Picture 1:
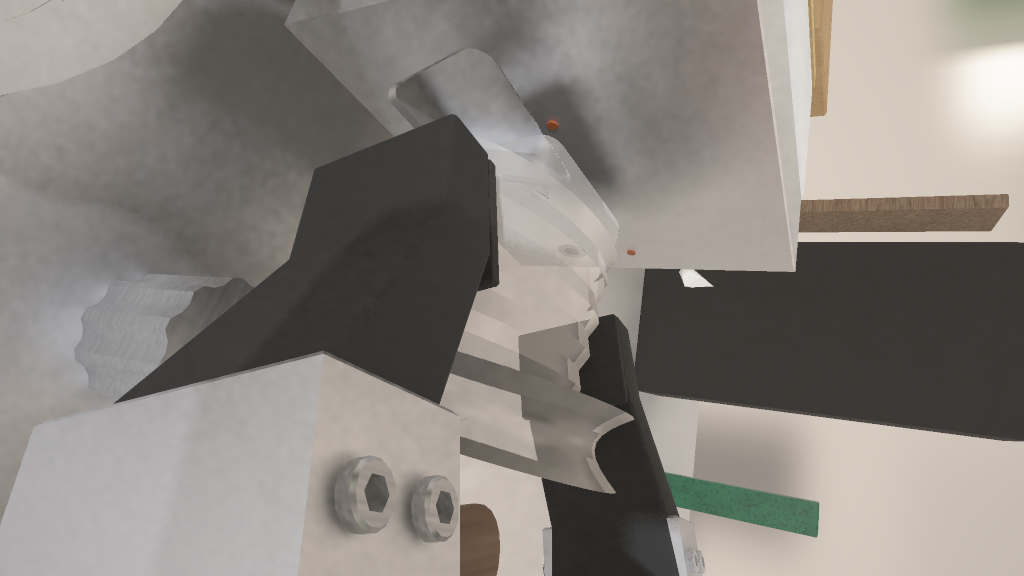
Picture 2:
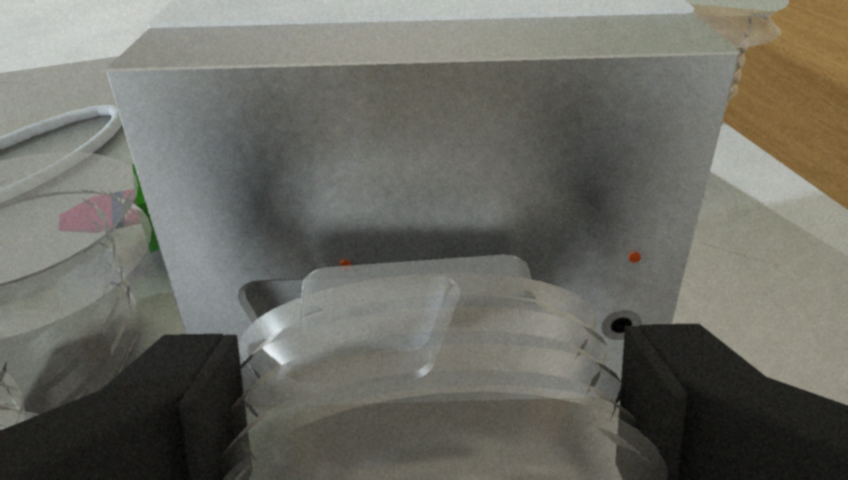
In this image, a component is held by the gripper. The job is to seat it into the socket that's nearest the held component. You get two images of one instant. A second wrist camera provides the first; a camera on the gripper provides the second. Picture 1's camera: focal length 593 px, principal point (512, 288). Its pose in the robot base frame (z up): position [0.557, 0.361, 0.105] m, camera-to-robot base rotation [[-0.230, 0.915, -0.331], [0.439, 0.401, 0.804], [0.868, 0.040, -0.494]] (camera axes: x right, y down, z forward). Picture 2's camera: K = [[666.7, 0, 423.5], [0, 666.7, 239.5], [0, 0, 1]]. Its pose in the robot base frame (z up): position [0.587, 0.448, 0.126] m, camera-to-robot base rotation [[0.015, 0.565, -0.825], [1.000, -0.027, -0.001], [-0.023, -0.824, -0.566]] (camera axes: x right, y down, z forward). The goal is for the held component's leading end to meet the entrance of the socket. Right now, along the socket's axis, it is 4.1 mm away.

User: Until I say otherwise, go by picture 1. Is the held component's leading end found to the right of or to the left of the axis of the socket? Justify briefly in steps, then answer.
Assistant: Leading end at (541, 183), socket at (477, 132)
Gap along the axis ≈ 4.1 mm
Pushed straight in, it lands at (546, 165)
Its miss has a component of 75.1 px right
Scale that way ≈ 5.28 px/mm
Offset = 75.1 / 5.28 = 14.2 mm
Answer: Right
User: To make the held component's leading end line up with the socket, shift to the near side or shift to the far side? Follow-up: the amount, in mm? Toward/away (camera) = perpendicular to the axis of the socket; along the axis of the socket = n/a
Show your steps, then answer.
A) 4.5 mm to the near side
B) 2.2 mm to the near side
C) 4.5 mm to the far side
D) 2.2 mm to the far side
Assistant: Picture 1: leading end at (541, 183), socket at (477, 132)
Picture 2: leading end at (417, 307), socket at (353, 332)
Let g be the gap along the axis, d the offset away from picture 1's camera, and s the offset to the right in picture 1
s ≈ 14.2 mm
In picture 1 it looks 5.3 mm out along the axis: 0.84 g + 0.54 d - 0.04 s = 5.3
In picture 2 it looks 10.3 mm across the axis (right is positive): 0.9 d + 0.44 s = 10.3
Solving: g = 4.1 mm, d = 4.5 mm
Answer: A
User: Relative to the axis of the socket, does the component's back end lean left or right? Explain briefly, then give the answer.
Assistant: Leading end at (541, 183)
50 mm back along its center line: (461, 441)
If it were straight, that would be at (476, 445)
The difference has a component of 13.5 px left
At about 5.92 px/mm, that's 13.5 / 5.92 = 2.3 mm
Its back end leans asin(2.3 / 50) = 3° that way, so its leading end points right
Answer: Left
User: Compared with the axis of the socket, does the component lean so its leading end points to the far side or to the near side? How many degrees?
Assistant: Near side, 7°
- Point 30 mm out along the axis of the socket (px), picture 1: (433, 279)
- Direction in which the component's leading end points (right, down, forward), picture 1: [0.29, -0.93, 0.22]
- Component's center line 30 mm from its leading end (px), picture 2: (434, 467)
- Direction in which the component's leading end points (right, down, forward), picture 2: [-0.09, -0.65, 0.76]
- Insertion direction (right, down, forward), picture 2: [-0.01, -0.57, 0.82]
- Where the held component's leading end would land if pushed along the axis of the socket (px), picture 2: (416, 292)
